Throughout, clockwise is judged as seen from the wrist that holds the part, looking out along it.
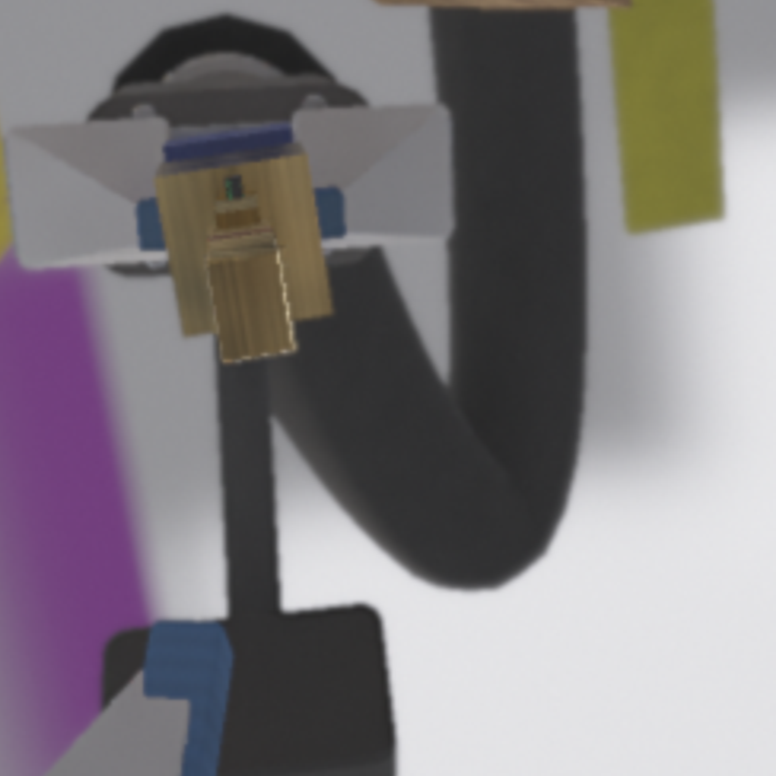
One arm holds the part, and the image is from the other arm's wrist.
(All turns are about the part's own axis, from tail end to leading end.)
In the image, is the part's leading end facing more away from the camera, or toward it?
toward
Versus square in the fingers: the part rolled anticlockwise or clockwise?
clockwise
